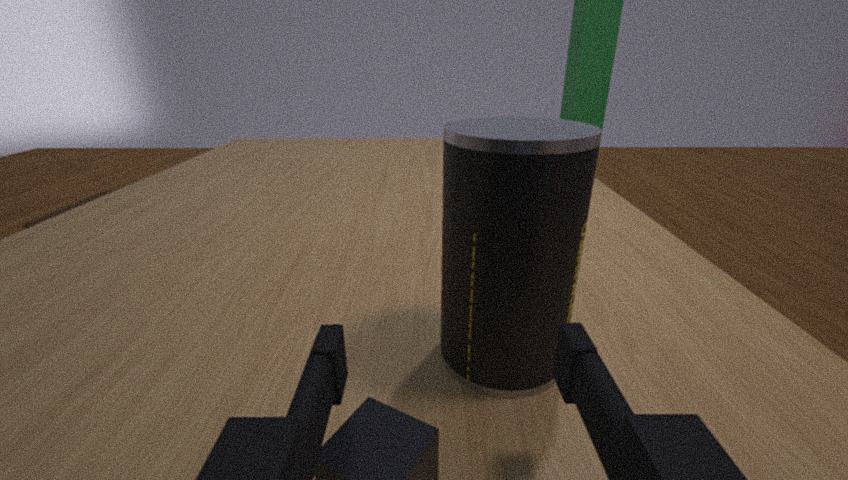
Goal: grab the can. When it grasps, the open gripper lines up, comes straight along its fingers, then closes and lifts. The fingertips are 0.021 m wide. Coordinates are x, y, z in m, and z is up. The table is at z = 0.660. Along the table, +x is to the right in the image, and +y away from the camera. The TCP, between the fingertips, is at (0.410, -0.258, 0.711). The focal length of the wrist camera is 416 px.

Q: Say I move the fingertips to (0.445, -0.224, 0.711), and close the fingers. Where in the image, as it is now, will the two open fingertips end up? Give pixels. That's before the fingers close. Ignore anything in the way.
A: (436, 300) and (610, 299)

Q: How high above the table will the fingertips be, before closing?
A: 0.051 m

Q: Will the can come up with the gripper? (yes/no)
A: no

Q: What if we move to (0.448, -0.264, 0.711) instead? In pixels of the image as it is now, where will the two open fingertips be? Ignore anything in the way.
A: (448, 361) and (665, 360)

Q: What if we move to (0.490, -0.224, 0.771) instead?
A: (555, 167) and (756, 166)
